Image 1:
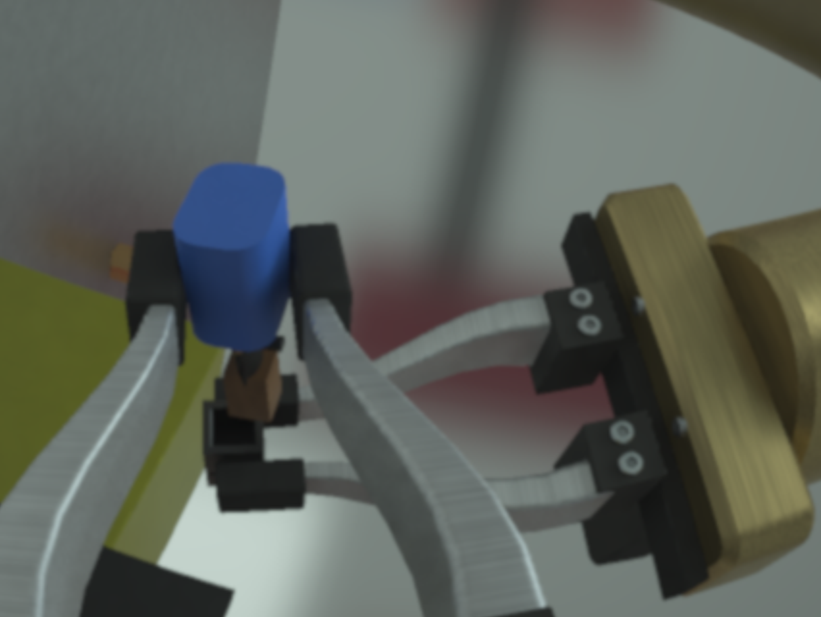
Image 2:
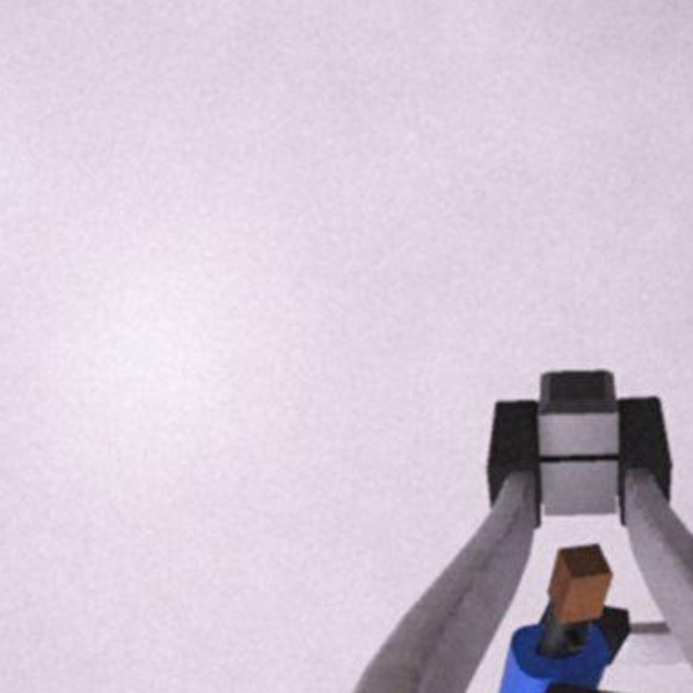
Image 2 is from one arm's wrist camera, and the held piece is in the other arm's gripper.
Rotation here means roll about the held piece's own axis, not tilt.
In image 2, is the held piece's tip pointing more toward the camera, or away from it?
toward
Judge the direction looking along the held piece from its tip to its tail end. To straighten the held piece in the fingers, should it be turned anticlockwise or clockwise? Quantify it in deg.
clockwise, 18 degrees
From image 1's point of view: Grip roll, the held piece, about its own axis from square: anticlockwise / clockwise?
clockwise
